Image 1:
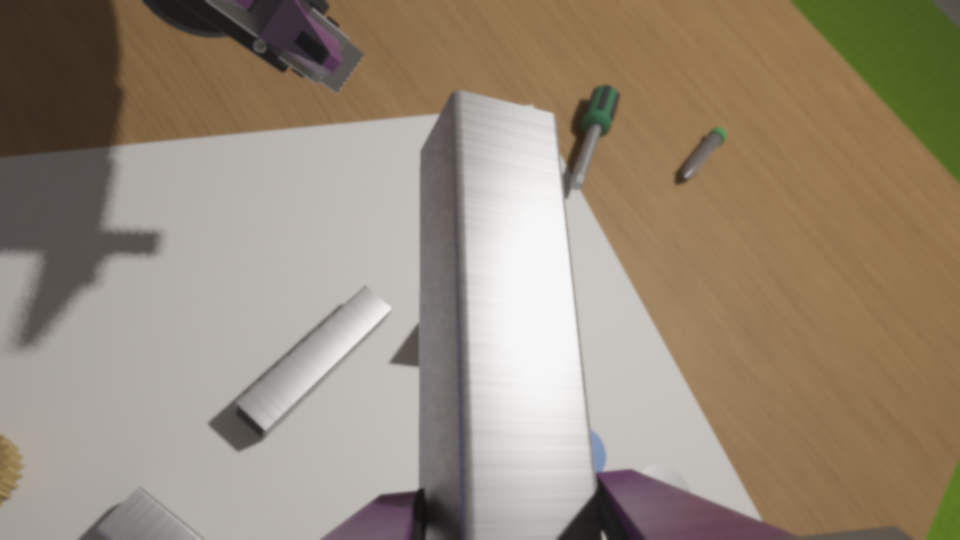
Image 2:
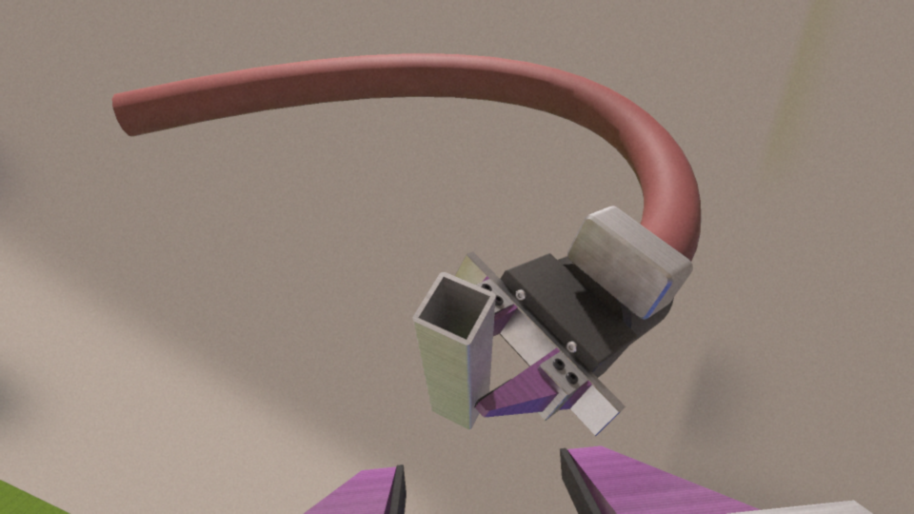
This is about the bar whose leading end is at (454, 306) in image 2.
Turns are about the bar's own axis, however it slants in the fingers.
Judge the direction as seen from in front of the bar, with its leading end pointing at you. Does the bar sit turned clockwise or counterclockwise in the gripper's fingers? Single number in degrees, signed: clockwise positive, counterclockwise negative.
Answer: -23
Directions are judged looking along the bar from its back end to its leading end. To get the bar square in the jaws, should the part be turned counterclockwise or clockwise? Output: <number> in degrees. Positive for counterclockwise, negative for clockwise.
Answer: 23
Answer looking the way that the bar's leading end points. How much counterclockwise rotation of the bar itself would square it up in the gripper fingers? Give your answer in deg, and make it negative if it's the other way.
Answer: 23
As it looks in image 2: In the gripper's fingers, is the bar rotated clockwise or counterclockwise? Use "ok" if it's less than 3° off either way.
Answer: Counterclockwise
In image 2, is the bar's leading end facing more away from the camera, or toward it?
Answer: Toward
